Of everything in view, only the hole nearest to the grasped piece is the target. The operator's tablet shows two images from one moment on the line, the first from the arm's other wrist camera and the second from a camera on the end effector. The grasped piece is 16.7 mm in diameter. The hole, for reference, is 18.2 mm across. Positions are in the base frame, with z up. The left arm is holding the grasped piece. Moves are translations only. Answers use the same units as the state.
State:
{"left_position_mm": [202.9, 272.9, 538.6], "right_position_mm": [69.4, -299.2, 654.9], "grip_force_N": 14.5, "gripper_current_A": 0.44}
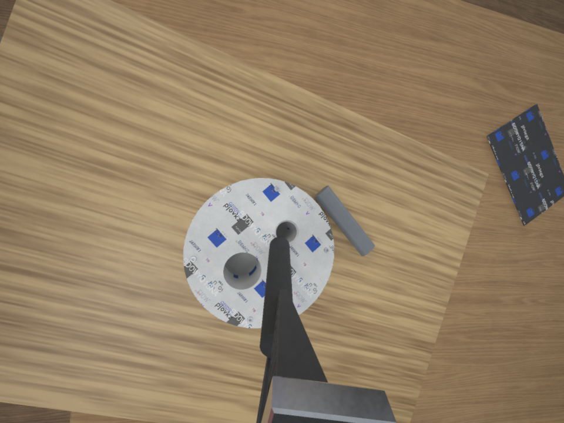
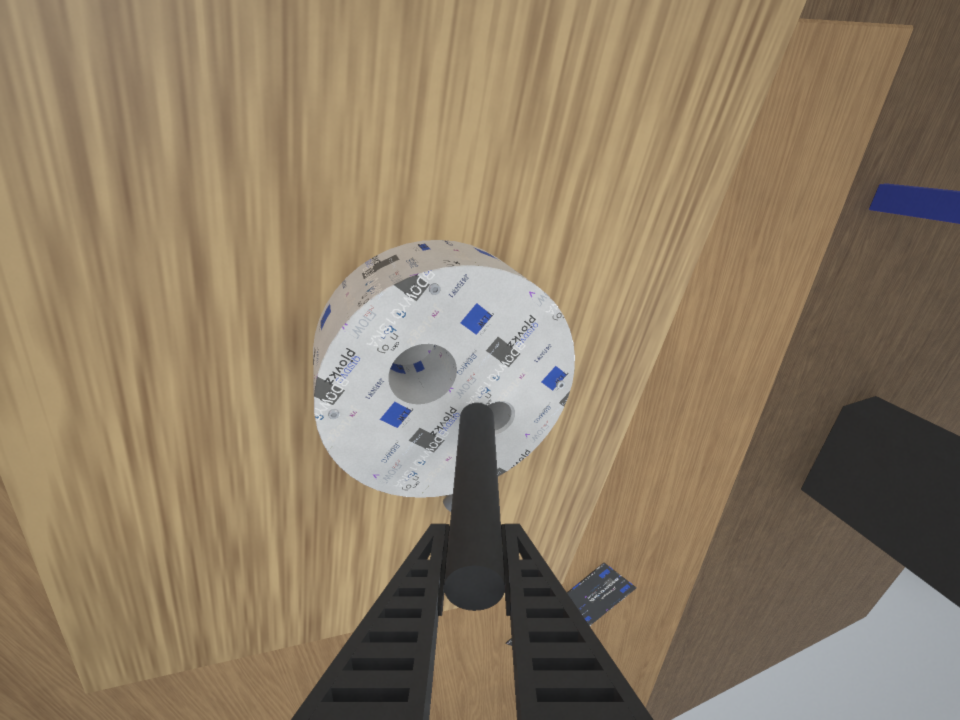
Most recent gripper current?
0.44 A

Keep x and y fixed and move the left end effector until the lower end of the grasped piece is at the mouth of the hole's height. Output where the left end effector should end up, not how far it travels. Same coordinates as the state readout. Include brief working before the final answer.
Now at [202.9, 272.9, 538.6]
Move by [0.0, 0.0, -3.2]
x: 202.9 + 0.0 = 202.9
y: 272.9 + 0.0 = 272.9
z: 538.6 - 3.2 = 535.4
=> [202.9, 272.9, 535.4]
